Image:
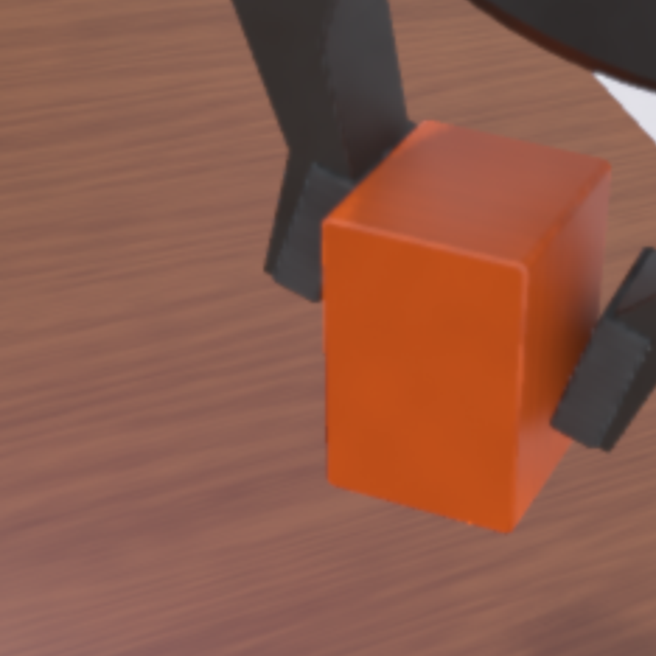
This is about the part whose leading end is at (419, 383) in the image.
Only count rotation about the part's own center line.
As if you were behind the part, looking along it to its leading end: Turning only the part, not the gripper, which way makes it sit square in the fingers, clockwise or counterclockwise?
Counterclockwise

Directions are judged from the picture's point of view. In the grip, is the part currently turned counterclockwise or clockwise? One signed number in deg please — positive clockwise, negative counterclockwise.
-18.1
